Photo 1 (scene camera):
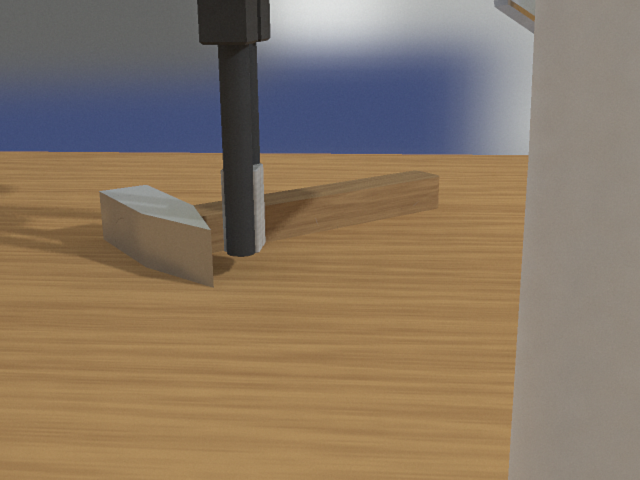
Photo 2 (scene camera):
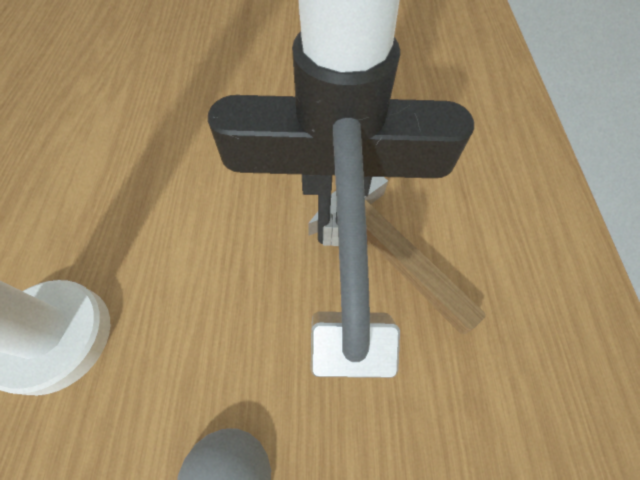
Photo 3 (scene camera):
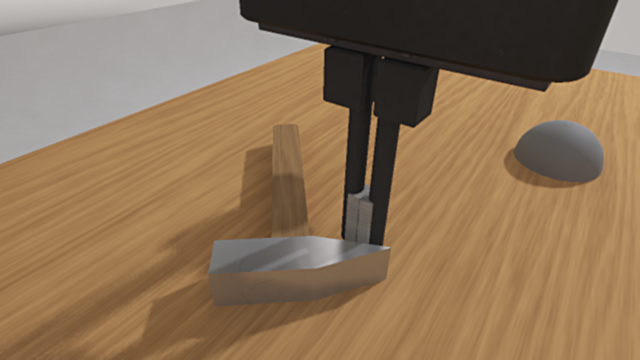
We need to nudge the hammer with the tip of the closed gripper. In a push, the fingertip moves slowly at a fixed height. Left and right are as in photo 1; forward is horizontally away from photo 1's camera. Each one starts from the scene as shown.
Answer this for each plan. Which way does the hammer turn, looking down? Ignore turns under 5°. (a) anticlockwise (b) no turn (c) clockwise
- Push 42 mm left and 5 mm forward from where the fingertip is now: c
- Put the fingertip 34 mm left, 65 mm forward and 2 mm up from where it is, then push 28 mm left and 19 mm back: a
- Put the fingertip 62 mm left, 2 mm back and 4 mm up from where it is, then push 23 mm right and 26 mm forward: b
